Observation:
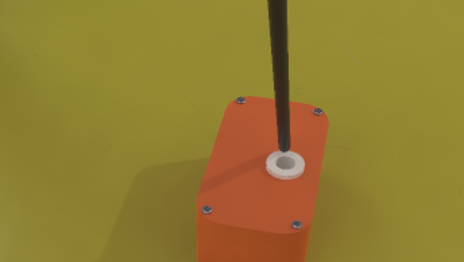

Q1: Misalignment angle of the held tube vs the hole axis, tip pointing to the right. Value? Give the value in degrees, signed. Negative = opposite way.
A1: 3

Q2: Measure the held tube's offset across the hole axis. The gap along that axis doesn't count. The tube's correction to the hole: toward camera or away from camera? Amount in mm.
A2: Toward camera, 8 mm.

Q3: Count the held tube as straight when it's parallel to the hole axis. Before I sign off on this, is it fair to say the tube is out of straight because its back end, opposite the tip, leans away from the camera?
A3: No

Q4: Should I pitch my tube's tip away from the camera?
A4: No.
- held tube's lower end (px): [284, 146]
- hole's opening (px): [285, 162]
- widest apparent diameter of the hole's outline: 20 px
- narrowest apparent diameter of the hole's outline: 13 px
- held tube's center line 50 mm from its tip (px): [281, 96]
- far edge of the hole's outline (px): [286, 156]
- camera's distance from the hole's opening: 28.3 cm
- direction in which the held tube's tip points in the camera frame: [0.10, 0.14, 0.98]
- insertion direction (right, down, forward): [-0.03, 0.62, 0.78]
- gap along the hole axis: 1 mm
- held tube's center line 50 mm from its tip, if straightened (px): [297, 35]
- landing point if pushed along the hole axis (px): [284, 149]
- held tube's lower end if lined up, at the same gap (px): [285, 160]
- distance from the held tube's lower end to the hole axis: 8 mm
